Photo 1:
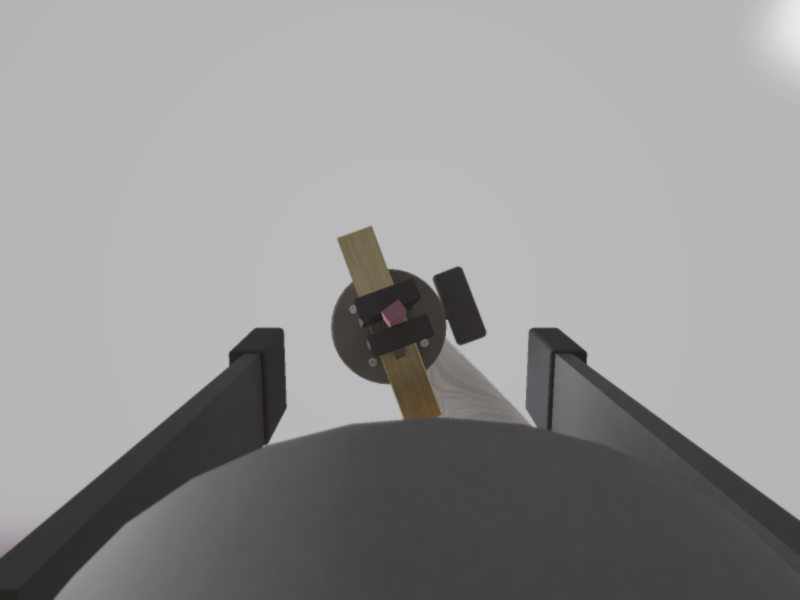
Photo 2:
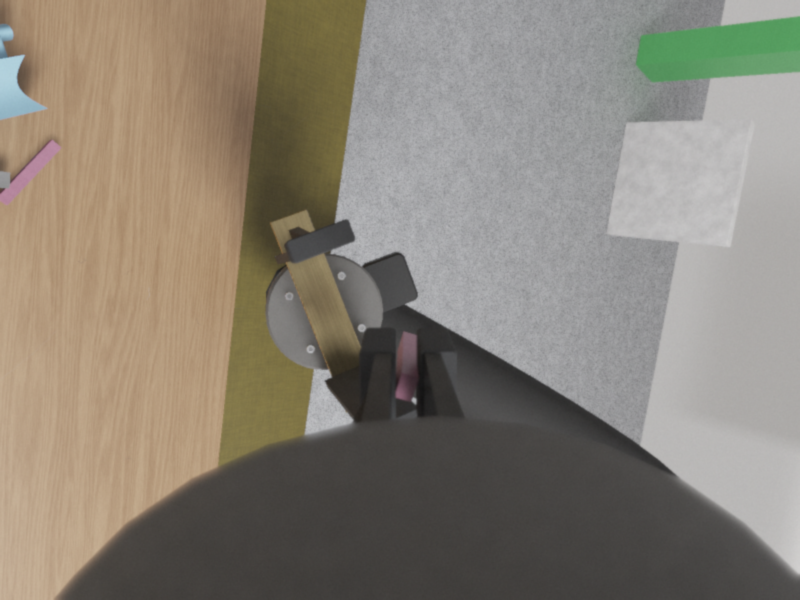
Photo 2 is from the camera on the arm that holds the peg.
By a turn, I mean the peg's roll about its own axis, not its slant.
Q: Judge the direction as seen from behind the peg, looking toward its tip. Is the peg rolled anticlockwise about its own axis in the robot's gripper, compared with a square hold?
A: no
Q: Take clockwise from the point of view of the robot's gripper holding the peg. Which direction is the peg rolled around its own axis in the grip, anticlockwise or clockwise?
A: clockwise
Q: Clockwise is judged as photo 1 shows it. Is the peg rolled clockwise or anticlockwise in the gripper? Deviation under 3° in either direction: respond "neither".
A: anticlockwise
